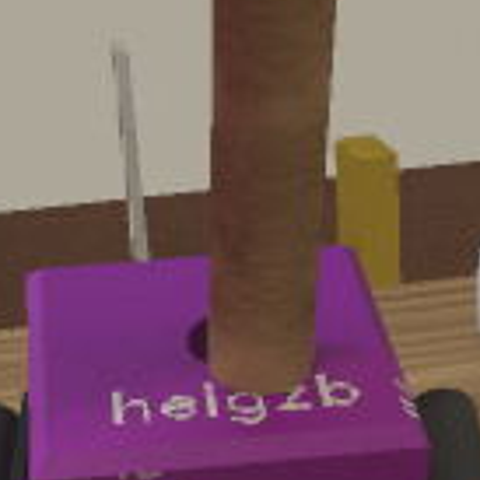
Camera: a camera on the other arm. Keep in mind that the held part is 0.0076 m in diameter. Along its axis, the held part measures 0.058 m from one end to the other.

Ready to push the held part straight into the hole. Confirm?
No. Swing the held part's rear end 2° left, pivoting on its tip. Move the held part 1.6 mm left and 3.8 mm farther from the camera. Then slide it straight in.
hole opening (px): [238, 339]
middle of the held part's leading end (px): [260, 364]
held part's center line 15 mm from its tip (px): [267, 177]
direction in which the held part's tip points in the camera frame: [-0.01, 0.79, 0.62]
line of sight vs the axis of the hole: 56°
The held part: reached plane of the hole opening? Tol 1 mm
yes
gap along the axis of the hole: 0.3 mm
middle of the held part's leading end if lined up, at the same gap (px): [238, 336]
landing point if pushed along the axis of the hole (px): [260, 368]
